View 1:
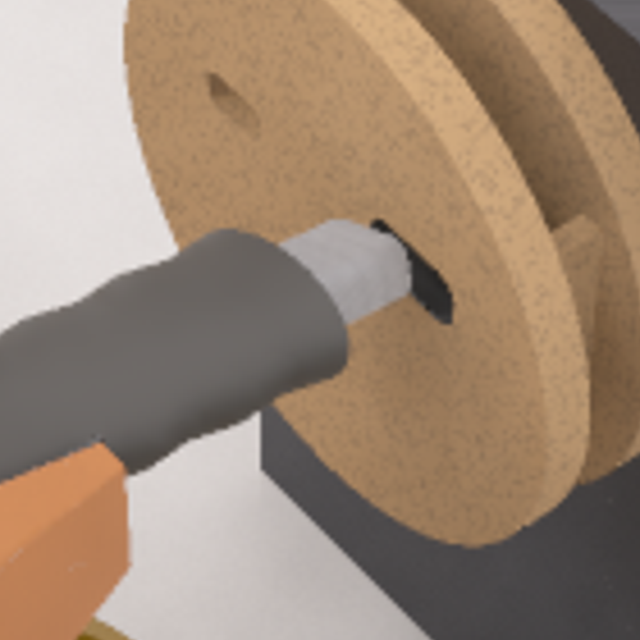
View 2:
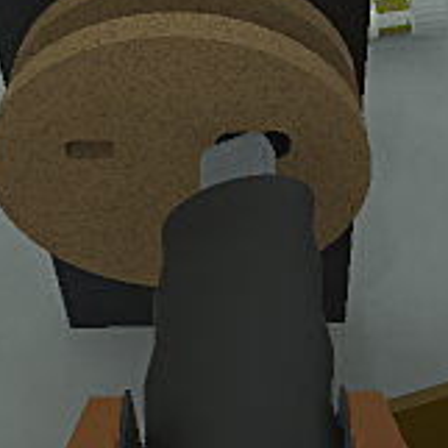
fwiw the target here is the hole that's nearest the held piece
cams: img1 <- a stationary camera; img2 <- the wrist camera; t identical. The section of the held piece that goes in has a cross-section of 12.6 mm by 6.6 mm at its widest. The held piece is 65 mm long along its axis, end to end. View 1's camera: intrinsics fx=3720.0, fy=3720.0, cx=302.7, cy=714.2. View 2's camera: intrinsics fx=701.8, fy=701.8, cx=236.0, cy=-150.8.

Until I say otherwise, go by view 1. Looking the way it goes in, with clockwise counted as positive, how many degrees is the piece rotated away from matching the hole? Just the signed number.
-25

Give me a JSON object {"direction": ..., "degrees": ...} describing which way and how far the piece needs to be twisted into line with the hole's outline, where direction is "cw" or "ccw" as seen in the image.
{"direction": "cw", "degrees": 25}

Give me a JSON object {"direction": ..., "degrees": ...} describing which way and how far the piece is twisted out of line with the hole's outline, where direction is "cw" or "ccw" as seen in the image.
{"direction": "ccw", "degrees": 25}

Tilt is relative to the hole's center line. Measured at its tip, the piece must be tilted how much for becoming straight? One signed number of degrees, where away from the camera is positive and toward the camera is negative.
-6°

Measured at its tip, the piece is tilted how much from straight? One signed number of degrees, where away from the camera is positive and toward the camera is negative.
+6°

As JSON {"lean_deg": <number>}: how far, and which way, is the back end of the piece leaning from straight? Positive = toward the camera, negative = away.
{"lean_deg": 6}

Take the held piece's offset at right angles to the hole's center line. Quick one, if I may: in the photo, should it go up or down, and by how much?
Down, 3.4 mm

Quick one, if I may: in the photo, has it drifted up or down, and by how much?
Up, 3.4 mm

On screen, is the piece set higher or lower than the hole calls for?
higher

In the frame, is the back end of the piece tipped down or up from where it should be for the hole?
up
